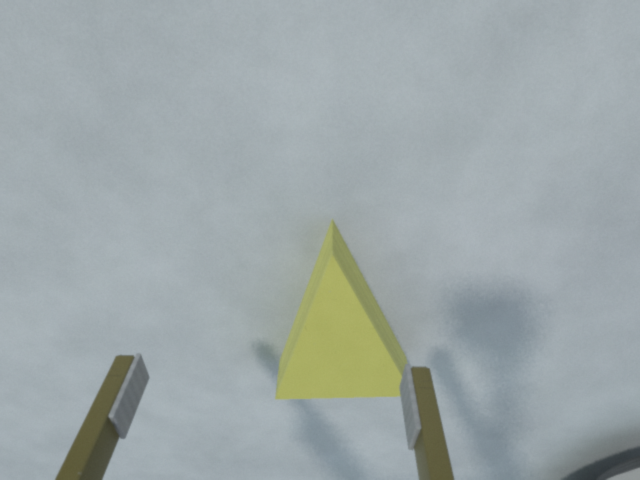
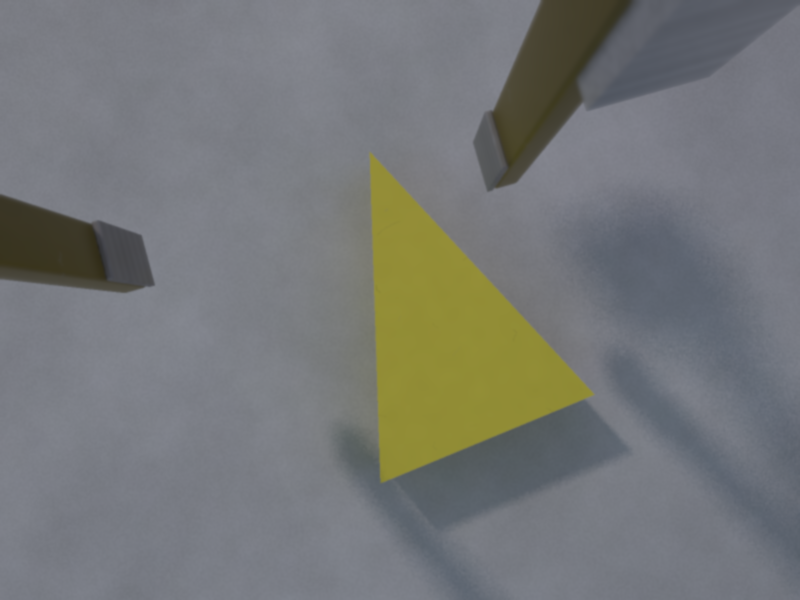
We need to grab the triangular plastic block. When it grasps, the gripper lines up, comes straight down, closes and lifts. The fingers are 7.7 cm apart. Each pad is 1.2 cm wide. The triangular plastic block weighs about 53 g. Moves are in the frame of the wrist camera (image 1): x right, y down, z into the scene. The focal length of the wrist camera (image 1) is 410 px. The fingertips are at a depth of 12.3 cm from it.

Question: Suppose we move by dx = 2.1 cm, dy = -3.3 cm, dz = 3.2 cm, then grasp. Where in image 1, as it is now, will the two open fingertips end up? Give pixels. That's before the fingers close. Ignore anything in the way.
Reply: (236, 251) and (439, 259)

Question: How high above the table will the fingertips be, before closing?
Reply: 0.7 cm

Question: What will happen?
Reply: It's held firmly, and lifts cleanly.

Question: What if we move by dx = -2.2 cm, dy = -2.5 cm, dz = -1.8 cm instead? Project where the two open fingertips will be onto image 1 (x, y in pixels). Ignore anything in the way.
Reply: (31, 287) and (330, 299)

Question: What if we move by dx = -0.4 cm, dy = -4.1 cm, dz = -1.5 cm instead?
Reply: (105, 228) and (397, 240)
